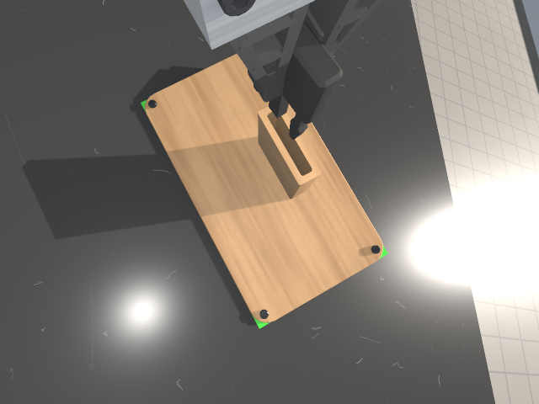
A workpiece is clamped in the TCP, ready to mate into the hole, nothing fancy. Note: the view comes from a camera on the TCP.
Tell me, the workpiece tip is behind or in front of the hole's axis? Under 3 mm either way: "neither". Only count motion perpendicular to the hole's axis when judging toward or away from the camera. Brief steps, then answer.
Tip at [277, 110], hole at [289, 142]
Gap along the axis ≈ 9.7 mm
Pushed straight in, it lands at [276, 120]
Its miss has a component of 18.9 px away from the viewer
Scale that way ≈ 2.32 px/mm
Offset = 18.9 / 2.32 = 8.1 mm
Final answer: Behind
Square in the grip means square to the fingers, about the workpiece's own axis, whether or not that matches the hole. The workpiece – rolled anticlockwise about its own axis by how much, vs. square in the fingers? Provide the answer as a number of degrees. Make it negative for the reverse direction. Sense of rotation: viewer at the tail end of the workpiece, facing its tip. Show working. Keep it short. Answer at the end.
Across its tip, its midline runs from [257, 83] to [297, 137]
Square in the fingers, that would run from [261, 81] to [294, 139]
So it's rolled about 7° anticlockwise
Final answer: +7
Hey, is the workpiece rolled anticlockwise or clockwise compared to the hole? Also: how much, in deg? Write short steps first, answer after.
Across its tip, its midline runs from [257, 83] to [297, 137]
Matched to the hole, that would run from [261, 81] to [294, 139]
So it's rolled about 7° anticlockwise
Final answer: Anticlockwise, 7°
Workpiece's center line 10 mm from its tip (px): [279, 97]
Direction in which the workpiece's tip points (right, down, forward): [-0.05, 0.14, 0.99]
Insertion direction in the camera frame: [-0.03, 0.14, 0.99]
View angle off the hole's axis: 20°
